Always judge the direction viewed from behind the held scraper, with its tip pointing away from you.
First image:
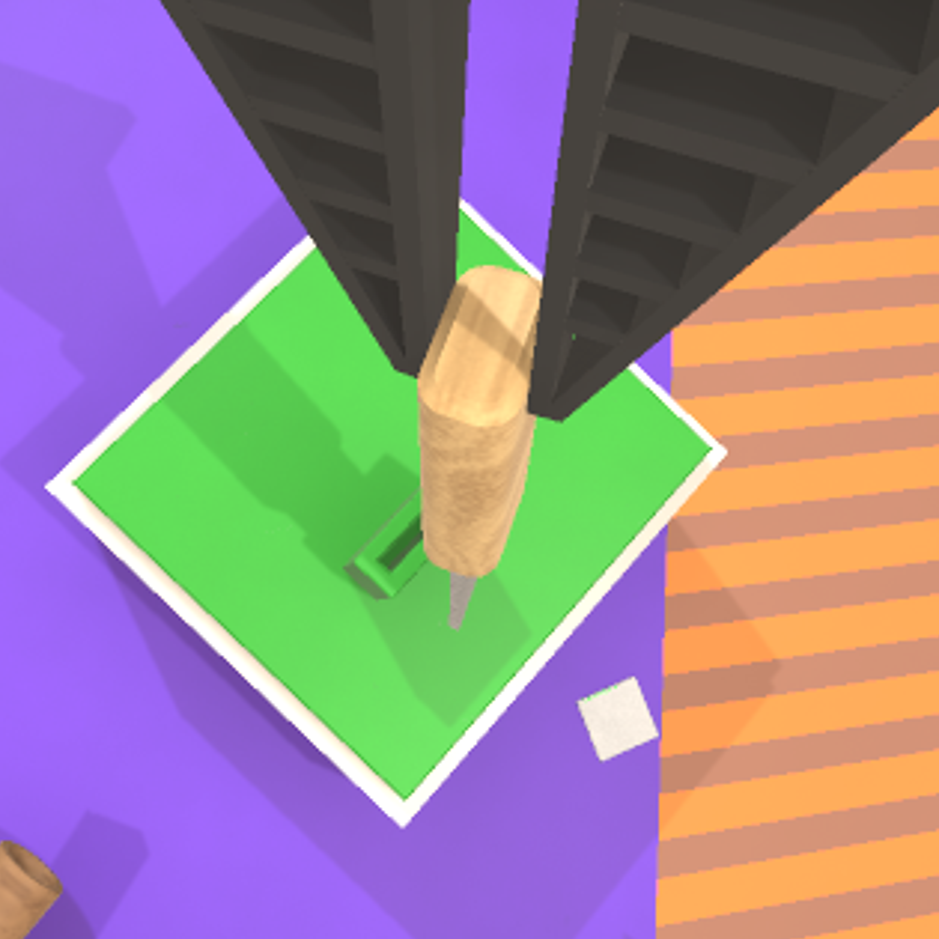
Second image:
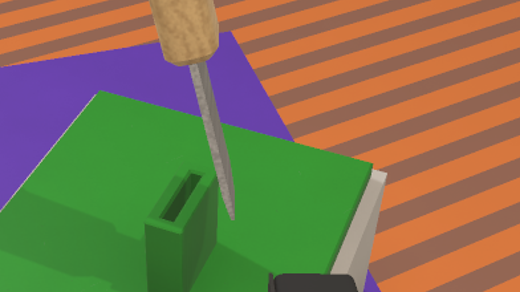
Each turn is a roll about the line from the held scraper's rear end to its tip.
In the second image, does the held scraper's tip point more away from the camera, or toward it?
Away

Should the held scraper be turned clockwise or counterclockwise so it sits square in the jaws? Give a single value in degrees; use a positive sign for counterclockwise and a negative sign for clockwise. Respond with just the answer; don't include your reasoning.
0
